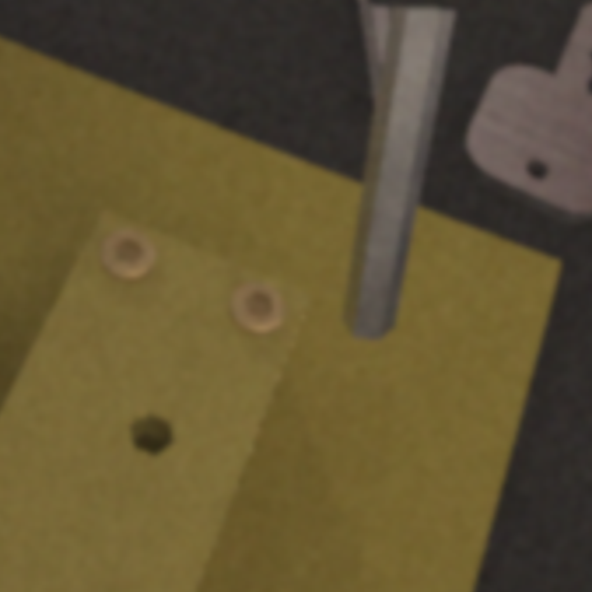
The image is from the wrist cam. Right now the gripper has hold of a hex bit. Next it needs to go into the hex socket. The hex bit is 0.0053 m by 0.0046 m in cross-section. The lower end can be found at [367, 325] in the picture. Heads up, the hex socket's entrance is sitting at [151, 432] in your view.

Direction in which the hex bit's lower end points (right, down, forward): [-0.17, 0.85, 0.50]
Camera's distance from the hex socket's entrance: 16.6 cm
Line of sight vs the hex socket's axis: 24°
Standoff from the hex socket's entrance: 33.3 mm
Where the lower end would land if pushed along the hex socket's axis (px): [306, 457]
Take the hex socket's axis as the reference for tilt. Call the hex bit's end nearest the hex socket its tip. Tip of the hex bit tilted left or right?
Right
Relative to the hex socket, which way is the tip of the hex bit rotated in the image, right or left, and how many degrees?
Right, 9 degrees
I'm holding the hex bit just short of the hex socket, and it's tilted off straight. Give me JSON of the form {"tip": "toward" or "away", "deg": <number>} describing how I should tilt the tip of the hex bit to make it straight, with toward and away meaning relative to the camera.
{"tip": "away", "deg": 17}
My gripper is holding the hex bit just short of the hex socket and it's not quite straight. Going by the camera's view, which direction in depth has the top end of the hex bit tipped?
Away from the camera
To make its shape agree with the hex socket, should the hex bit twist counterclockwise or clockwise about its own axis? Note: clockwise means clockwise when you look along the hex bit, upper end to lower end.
Clockwise
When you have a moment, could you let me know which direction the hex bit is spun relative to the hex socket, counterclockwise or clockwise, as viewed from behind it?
Counterclockwise
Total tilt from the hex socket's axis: 19°
